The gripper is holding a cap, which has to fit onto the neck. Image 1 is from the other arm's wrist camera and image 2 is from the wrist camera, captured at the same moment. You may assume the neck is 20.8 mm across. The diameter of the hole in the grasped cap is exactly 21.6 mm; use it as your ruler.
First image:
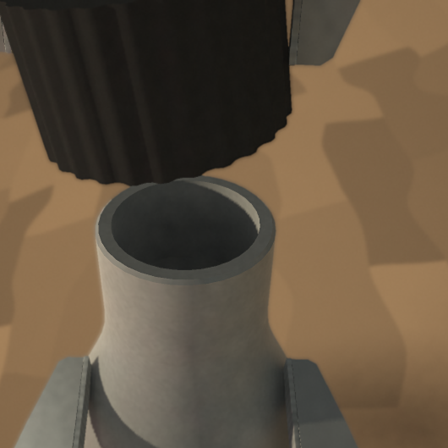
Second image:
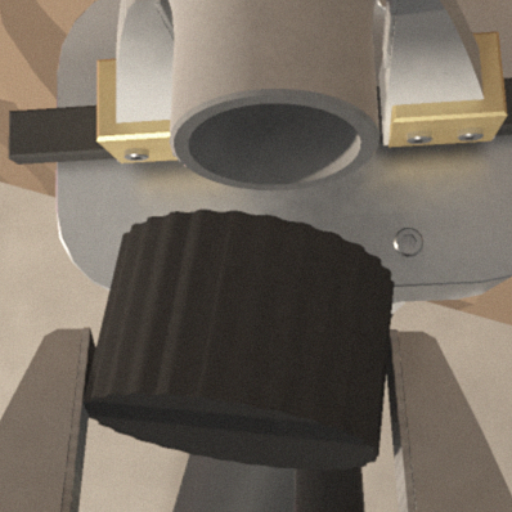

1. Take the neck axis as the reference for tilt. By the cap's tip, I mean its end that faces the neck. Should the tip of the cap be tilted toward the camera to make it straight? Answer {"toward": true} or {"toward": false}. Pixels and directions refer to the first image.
{"toward": false}

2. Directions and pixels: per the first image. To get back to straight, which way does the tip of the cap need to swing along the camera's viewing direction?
Away from the camera

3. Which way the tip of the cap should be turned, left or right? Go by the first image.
It should be turned to the left.

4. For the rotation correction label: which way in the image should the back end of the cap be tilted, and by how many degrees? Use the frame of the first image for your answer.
Right, 9°

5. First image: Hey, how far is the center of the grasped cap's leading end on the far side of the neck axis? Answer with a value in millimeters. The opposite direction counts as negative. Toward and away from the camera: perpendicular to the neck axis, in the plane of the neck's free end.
+0.4

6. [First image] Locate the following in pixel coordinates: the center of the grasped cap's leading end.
(166, 117)

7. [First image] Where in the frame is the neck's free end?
(185, 221)

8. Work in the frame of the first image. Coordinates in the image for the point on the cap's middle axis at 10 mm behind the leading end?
(147, 20)

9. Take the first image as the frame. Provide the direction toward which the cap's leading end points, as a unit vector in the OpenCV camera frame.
[0.16, 0.80, 0.58]

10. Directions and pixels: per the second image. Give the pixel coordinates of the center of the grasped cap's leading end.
(255, 269)

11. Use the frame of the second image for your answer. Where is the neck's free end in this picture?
(274, 147)

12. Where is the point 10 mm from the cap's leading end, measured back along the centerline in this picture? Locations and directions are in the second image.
(238, 375)

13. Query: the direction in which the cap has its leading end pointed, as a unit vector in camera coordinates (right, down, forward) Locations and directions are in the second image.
[0.15, -0.88, 0.45]

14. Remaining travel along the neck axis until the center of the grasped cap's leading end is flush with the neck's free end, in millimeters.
12.9 mm

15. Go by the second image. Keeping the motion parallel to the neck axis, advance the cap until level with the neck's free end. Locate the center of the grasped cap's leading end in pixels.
(255, 146)

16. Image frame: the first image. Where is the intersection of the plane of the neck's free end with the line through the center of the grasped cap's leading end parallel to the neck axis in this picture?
(169, 219)
